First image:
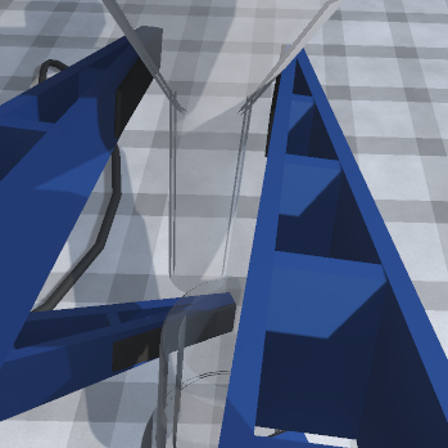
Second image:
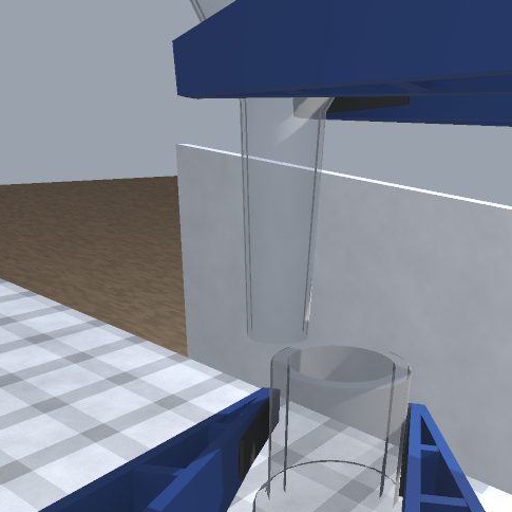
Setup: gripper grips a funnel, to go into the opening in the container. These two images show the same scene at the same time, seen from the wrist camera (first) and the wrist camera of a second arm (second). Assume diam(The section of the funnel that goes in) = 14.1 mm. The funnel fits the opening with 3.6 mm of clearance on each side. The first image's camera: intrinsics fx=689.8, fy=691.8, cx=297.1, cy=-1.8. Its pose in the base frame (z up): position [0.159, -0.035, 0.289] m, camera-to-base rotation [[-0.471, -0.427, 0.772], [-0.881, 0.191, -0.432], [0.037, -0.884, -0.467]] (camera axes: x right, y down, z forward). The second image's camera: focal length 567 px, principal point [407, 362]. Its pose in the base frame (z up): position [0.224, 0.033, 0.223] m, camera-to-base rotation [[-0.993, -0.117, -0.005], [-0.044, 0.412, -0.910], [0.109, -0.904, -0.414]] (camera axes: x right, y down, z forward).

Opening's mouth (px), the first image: [236, 335]
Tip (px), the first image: [198, 271]
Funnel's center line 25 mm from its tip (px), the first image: [206, 166]
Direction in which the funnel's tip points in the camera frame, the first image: [-0.11, 0.90, 0.41]
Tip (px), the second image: [277, 335]
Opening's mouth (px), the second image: [342, 362]
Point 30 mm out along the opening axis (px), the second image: [352, 205]
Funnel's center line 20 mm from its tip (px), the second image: [280, 227]
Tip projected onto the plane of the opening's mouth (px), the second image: [276, 360]
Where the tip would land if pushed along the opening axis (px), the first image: [197, 290]

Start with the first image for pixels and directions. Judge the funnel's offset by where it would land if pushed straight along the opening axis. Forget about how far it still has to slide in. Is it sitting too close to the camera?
No

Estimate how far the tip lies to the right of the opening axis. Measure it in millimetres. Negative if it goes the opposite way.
-8.2

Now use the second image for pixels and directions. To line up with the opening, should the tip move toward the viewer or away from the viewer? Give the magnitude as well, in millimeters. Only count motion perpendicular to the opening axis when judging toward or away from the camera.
Away, 0.9 mm

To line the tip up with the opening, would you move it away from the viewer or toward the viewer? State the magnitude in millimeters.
Away, 0.9 mm

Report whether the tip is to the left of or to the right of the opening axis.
Left

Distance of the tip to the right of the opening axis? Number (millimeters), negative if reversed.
-12.6
